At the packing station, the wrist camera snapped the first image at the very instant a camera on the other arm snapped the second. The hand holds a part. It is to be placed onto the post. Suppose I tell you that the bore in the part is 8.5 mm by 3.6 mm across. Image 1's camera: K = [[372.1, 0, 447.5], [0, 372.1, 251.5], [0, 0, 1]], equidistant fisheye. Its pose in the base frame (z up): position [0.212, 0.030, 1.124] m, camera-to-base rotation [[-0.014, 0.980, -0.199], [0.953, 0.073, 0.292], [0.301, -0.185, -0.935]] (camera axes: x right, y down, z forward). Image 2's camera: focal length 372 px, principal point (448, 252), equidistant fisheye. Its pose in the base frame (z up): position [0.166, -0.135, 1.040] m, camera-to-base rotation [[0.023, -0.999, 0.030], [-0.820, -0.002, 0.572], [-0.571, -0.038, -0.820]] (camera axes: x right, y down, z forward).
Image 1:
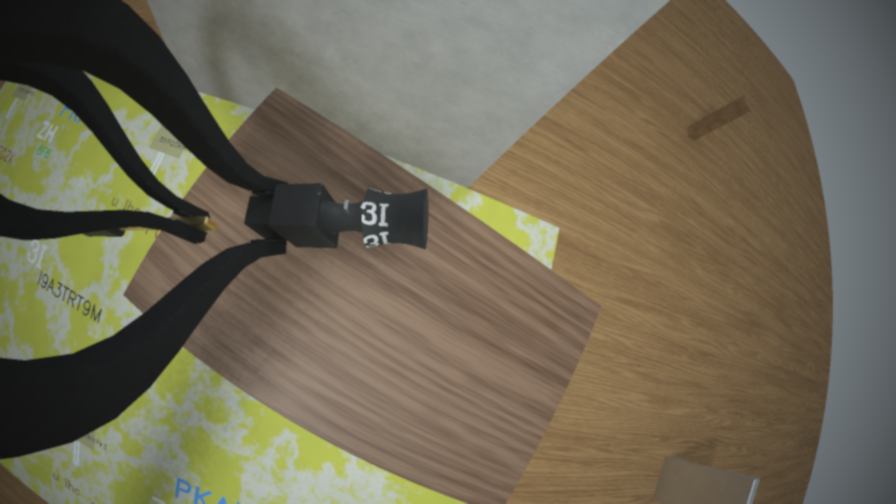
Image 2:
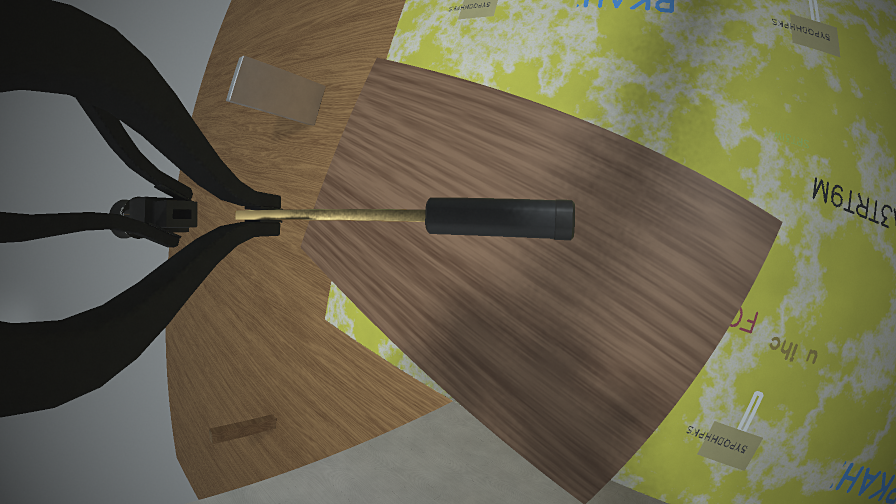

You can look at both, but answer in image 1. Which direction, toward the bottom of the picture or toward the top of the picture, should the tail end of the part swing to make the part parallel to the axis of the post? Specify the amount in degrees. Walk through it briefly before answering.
Leading end at (256, 217)
50 mm back along its center line: (408, 218)
If it were straight, that would be at (407, 218)
The difference has a component of 0.4 px toward the top of the picture
At about 3.48 px/mm, that's 0.4 / 3.48 = 0.1 mm
Its tail end leans asin(0.1 / 50) = 0° that way
So: 0 deg

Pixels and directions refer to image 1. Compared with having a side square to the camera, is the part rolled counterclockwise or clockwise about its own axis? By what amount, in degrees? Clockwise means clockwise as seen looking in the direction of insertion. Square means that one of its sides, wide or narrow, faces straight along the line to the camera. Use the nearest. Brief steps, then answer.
Across its leading end, its midline runs from (254, 231) to (259, 204)
Square to the camera, that would run from (256, 232) to (257, 202)
So it's rolled about 21° clockwise
So: clockwise, 21 deg

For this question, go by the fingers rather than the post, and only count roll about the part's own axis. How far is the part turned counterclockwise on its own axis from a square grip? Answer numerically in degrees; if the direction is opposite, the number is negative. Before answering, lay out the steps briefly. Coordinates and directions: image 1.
Across its leading end, its midline runs from (254, 231) to (259, 204)
Square in the fingers, that would run from (256, 232) to (257, 202)
So it's rolled about 20° clockwise
So: -20

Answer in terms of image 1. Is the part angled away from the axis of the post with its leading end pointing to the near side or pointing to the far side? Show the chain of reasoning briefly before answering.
If it were straight, the part would be seen about 56° from end-on
It's seen about 59° from end-on
Its tail end leans 59 - 56 = 3° to the far side, so its leading end points to the near side
So: near side

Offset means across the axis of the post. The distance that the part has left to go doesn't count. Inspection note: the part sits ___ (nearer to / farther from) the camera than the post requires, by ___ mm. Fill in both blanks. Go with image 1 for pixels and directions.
Nearer to, 7.1 mm

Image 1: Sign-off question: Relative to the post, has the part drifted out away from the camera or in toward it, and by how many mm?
In toward the camera, 7.1 mm
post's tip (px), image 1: (212, 223)
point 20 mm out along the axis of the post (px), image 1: (255, 223)
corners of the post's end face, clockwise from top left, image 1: (207, 216), (219, 224), (217, 230), (205, 223)
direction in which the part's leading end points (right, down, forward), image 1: [-1.00, -0.03, 0.02]
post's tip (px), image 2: (242, 215)
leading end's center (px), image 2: (182, 214)
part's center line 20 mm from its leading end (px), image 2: (157, 216)
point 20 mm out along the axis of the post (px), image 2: (205, 215)
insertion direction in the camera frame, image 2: [0.97, 0.05, -0.24]
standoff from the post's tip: 25.4 mm
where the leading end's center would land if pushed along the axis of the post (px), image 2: (226, 212)
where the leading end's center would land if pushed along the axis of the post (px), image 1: (200, 218)

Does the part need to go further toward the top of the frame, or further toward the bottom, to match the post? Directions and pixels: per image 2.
Further toward the bottom

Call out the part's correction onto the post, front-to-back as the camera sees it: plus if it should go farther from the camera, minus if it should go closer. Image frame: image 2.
+7.3 mm

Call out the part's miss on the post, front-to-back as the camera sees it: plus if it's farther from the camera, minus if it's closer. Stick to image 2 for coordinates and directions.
-7.3 mm
